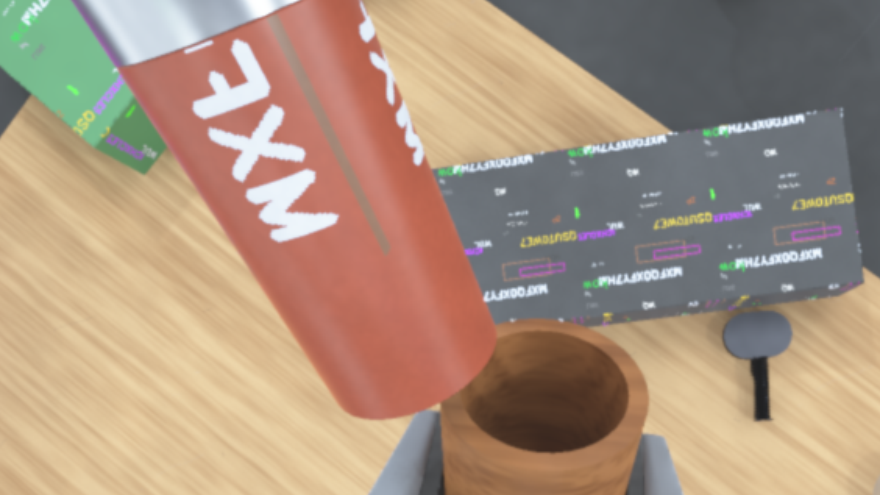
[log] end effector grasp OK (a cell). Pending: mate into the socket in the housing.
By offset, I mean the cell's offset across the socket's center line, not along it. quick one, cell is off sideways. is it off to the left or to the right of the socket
to the left

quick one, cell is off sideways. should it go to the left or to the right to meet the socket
to the right

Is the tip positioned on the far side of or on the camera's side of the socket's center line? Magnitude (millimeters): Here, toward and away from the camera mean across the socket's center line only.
0.5 mm to the camera's side

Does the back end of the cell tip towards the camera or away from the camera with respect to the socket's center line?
Away

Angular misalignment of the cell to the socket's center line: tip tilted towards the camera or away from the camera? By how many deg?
7 degrees towards

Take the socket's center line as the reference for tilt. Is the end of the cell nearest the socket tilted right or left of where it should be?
right

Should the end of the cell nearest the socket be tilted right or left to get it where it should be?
left
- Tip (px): (416, 361)
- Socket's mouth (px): (544, 386)
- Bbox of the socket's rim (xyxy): [459, 330, 628, 453]
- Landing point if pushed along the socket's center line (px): (418, 388)
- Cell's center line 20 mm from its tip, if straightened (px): (399, 188)
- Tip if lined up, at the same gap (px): (547, 359)
